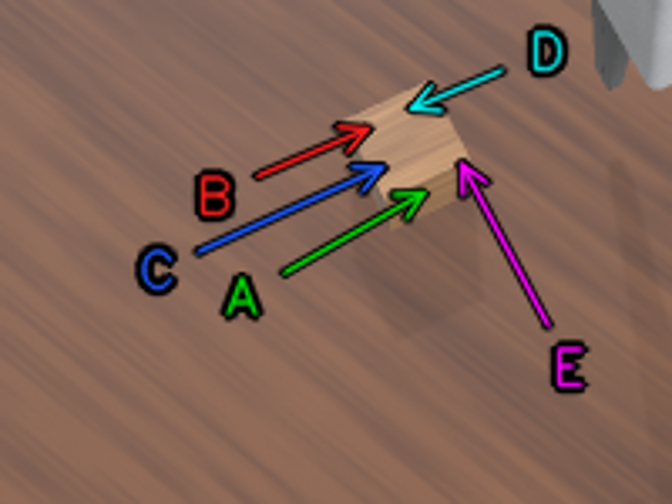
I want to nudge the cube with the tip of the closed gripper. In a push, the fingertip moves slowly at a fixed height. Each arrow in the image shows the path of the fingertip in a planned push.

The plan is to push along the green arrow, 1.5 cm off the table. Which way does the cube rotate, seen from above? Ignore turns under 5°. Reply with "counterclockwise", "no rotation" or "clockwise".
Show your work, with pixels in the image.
The push goes from [284, 273] to [423, 193].
In the image, it goes mostly right.
The center of mass is at [409, 156].
The push's line passes below the center of mass.
Pushing right, below the center of mass, turns it counterclockwise.
Answer: counterclockwise
